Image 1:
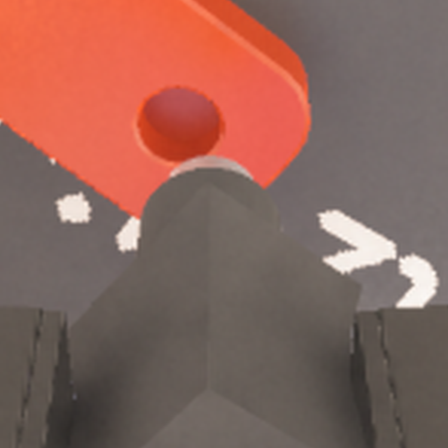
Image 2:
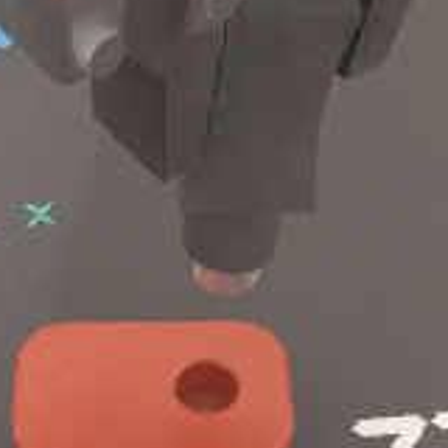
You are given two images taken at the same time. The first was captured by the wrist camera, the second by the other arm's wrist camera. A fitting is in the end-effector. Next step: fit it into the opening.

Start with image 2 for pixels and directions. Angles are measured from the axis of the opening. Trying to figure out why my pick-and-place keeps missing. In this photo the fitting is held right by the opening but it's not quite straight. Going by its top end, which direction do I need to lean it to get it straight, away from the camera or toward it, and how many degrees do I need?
Toward the camera, 2°
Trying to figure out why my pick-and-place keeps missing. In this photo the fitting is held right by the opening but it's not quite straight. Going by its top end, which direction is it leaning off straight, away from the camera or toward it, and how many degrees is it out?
Away from the camera, 2°
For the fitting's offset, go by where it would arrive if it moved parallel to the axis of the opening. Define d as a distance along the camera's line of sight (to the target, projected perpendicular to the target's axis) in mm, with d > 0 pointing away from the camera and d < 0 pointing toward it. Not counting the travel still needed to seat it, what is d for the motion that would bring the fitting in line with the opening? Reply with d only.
-5.8
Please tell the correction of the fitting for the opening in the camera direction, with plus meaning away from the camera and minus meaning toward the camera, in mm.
-5.8 mm
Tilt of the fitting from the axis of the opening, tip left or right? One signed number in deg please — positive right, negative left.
-2
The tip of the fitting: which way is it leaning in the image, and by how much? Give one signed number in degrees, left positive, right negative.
2°
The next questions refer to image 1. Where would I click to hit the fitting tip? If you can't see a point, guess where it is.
(210, 195)
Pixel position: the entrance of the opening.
(179, 127)
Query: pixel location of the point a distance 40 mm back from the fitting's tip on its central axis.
(210, 429)
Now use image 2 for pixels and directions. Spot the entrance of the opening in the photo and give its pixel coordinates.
(206, 385)
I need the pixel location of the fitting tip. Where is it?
(225, 271)
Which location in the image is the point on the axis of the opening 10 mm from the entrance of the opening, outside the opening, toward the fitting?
(209, 350)
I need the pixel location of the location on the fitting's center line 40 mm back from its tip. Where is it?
(257, 49)
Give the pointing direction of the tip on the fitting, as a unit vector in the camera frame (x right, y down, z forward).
[-0.04, 0.55, 0.84]
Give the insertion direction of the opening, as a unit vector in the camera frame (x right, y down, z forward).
[-0.01, 0.52, 0.85]
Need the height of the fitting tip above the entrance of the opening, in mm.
23.4 mm
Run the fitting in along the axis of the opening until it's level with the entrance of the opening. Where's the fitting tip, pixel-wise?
(216, 360)
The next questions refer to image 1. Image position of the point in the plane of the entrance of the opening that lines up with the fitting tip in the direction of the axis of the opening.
(217, 108)
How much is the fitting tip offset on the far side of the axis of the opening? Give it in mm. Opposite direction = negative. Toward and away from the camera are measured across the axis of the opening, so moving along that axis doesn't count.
-3.6
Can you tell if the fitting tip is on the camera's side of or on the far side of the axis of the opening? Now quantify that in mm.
camera's side, 3.6 mm
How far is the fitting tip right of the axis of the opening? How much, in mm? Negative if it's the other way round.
4.7
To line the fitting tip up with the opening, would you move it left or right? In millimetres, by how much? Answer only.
left, 4.7 mm
